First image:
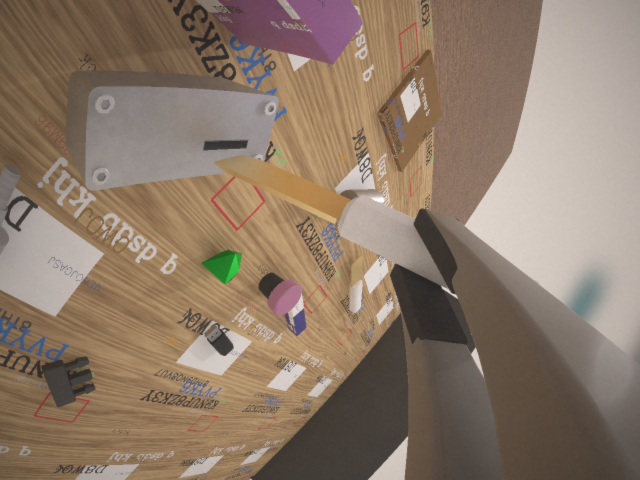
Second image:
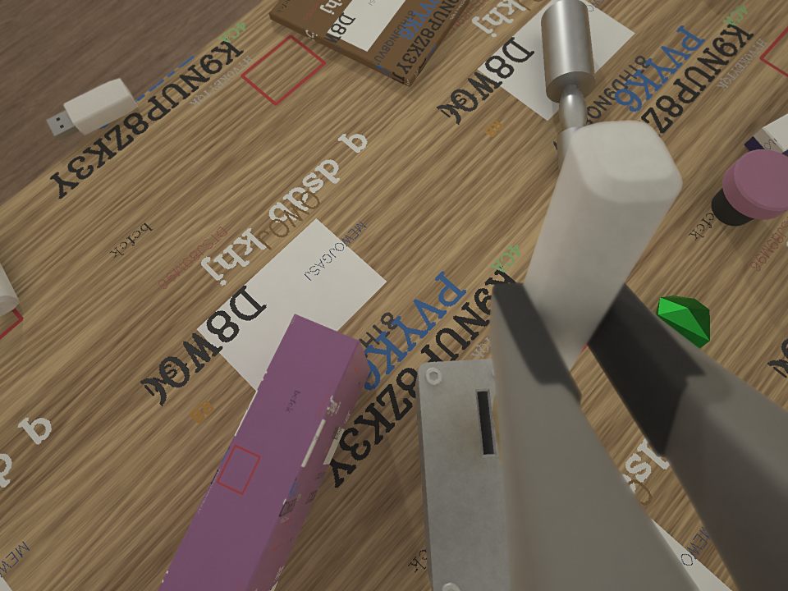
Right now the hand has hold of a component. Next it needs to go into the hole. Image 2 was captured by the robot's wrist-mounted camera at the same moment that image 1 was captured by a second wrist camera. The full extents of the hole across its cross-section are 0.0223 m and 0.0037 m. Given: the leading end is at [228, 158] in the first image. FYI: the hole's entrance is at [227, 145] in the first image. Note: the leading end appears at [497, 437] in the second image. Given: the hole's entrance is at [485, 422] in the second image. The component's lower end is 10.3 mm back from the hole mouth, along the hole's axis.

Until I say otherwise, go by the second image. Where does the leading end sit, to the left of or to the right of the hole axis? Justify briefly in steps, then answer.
Leading end at [497, 437], hole at [485, 422]
Gap along the axis ≈ 10.3 mm
Pushed straight in, it lands at [492, 438]
Its miss has a component of 5.7 px to the right
Scale that way ≈ 2.79 px/mm
Offset = 5.7 / 2.79 = 2.0 mm
Answer: Right
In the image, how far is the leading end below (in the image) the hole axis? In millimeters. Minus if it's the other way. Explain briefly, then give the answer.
Leading end at [497, 437], hole at [485, 422]
Gap along the axis ≈ 10.3 mm
Pushed straight in, it lands at [492, 438]
Its miss has a component of 16.6 px toward the bottom of the picture
Scale that way ≈ 2.88 px/mm
Offset = 16.6 / 2.88 = 5.8 mm
Answer: +5.8
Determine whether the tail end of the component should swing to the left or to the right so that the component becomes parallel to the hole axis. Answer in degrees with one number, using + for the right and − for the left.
0
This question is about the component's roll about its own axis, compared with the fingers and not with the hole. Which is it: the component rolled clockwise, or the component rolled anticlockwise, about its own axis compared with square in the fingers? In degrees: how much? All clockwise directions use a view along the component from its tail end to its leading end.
0 deg
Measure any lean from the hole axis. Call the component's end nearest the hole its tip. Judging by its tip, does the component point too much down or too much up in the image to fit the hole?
down
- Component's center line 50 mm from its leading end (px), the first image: [344, 211]
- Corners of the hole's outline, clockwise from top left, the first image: [205, 142], [249, 141], [247, 149], [204, 151]
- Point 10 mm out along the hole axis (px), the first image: [241, 153]
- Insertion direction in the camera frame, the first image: [-0.72, -0.50, 0.48]
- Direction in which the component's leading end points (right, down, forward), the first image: [-0.87, -0.43, 0.24]
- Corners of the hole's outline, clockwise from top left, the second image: [477, 391], [487, 390], [494, 454], [484, 454]
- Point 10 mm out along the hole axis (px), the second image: [490, 420]
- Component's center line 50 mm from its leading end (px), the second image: [526, 374]
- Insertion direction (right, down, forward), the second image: [0.02, 0.29, 0.96]
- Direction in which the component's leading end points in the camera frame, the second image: [0.02, 0.55, 0.83]
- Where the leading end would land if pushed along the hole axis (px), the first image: [215, 150]
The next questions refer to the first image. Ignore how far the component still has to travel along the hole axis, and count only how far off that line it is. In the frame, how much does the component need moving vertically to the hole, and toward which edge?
4.2 mm, toward the top edge
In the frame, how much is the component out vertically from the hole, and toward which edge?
4.2 mm, toward the bottom edge
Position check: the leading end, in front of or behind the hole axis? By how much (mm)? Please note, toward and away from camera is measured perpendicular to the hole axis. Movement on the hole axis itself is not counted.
In front, 4.4 mm
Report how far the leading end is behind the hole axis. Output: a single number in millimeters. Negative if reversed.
-4.4
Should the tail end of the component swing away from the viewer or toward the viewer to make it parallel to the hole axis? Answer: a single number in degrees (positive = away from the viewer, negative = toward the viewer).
-15
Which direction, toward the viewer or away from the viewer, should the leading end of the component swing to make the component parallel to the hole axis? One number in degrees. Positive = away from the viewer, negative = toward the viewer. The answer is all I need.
+15
